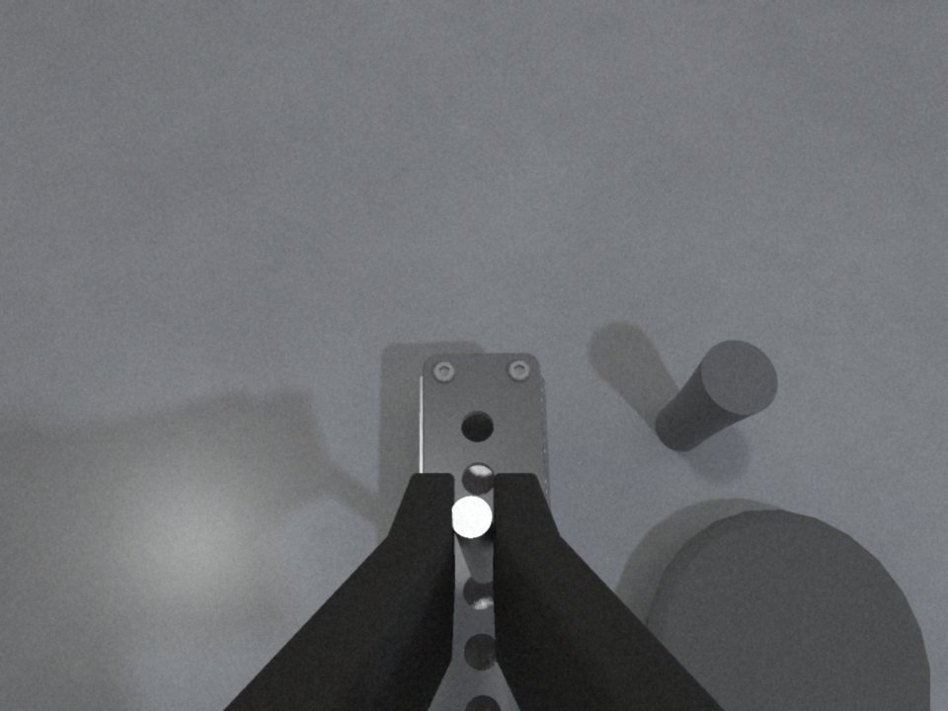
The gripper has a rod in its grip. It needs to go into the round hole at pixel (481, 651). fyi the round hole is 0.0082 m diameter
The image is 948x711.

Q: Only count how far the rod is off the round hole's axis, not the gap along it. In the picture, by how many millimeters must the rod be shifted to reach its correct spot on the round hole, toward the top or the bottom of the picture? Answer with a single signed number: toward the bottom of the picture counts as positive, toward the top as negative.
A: +16.3 mm

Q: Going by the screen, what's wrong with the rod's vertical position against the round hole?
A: It's high

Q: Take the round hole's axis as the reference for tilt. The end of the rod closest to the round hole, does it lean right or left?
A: It leans right.

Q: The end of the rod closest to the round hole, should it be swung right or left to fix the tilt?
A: It should be swung left.

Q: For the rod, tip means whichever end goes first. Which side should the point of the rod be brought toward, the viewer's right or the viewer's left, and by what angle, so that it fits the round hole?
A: The viewer's left, 3°
